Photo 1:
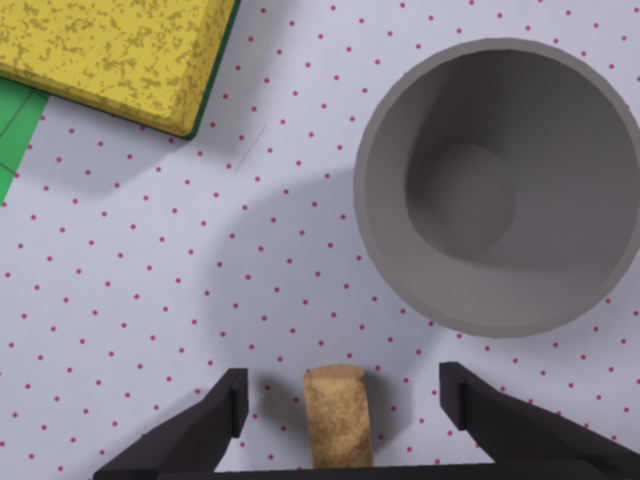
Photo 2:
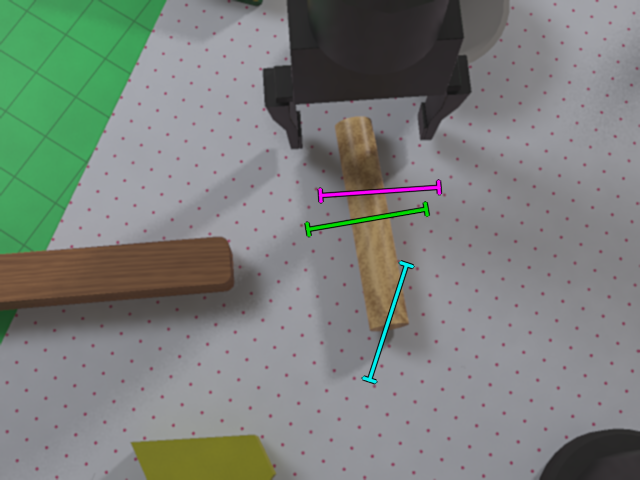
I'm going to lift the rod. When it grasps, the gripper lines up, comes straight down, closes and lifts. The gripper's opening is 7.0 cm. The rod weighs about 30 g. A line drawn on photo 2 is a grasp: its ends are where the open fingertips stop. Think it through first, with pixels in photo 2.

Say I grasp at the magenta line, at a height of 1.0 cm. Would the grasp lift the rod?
Open fingertips: (320, 195) and (438, 187)
Way in: clear.
The fingers overlap it by 1.3 cm from their tips.
Width at the pads: 2.2 cm
Once gripped, the pads press on it head-on.
Weight: about 30 g
Center of mass: (370, 222), 1.9 cm horizontally from the middle of where it's gripped
The pads can hold that.
Answer: Yes
